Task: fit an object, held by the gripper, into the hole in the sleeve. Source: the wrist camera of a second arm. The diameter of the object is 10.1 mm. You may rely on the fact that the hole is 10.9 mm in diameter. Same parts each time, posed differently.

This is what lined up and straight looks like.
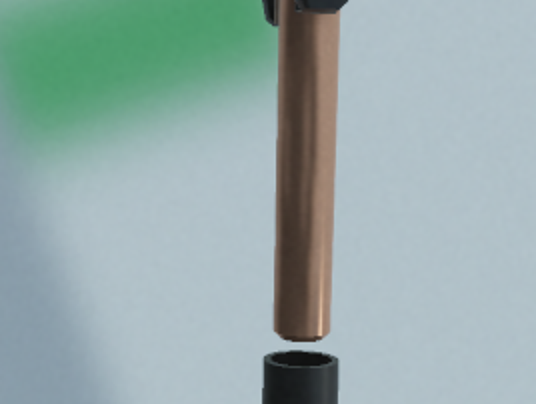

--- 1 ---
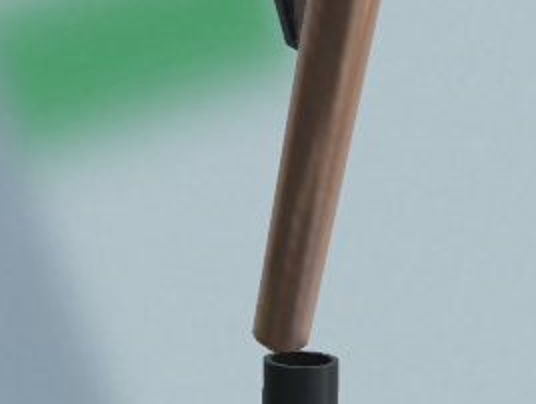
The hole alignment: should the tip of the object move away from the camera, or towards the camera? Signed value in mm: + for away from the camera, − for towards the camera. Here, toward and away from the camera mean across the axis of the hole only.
1.0
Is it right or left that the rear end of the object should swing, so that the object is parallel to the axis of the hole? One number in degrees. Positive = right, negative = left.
-8
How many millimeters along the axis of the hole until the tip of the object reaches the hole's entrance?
3.4 mm

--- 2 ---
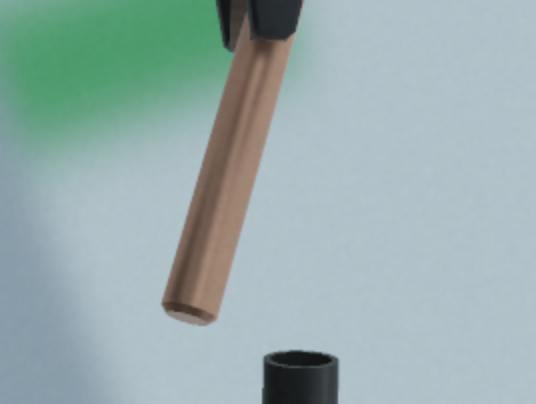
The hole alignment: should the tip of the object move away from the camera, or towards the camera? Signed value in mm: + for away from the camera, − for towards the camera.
4.6
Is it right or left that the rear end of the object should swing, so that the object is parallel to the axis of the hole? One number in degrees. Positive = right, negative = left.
-14
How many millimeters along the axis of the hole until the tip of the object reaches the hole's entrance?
7.9 mm

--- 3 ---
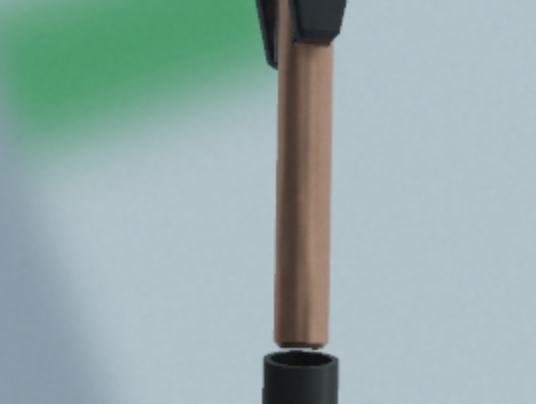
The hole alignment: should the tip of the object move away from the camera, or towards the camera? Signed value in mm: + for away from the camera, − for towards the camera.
-4.1
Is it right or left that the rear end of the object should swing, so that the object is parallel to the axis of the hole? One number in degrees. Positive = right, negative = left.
0
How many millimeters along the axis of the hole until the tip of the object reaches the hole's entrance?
0.9 mm

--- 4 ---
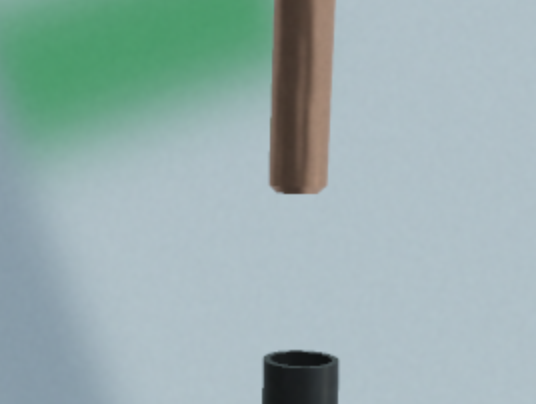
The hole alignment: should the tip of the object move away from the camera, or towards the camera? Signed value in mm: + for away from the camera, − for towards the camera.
-1.0
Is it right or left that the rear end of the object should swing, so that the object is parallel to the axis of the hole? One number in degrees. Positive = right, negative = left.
-1
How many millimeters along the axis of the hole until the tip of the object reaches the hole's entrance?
29.1 mm

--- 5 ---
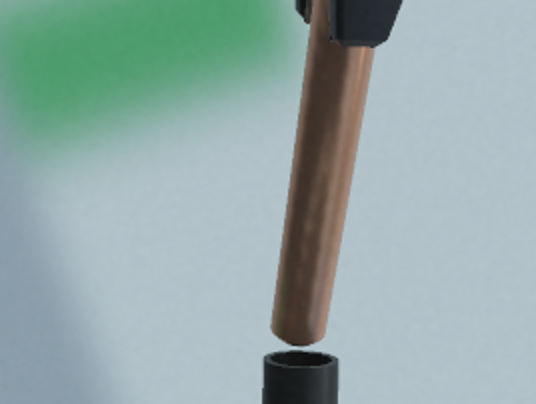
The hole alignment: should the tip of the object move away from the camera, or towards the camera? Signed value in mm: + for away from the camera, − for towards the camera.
-4.7
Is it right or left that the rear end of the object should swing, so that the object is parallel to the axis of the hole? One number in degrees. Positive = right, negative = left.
-6
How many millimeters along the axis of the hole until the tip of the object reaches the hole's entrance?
3.3 mm

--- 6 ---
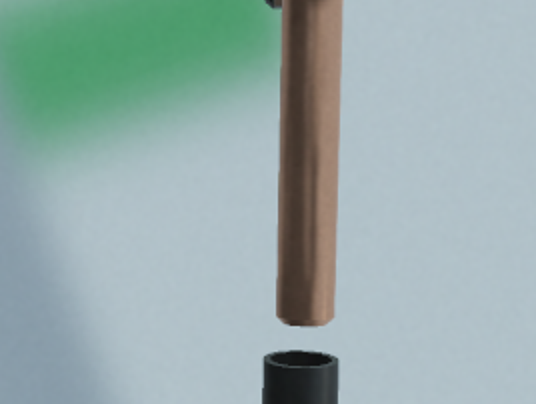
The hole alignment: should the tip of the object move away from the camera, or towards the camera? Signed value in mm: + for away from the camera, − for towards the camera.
3.0
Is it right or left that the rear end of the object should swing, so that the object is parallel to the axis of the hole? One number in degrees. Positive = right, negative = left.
0
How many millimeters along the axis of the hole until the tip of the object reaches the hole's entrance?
6.9 mm

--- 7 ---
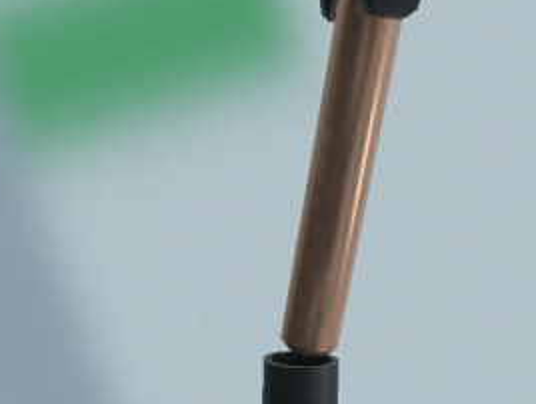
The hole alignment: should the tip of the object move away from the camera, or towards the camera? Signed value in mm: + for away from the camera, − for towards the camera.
3.1
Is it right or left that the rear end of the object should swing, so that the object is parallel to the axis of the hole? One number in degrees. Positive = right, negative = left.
-8
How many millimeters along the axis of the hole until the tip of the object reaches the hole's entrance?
2.8 mm
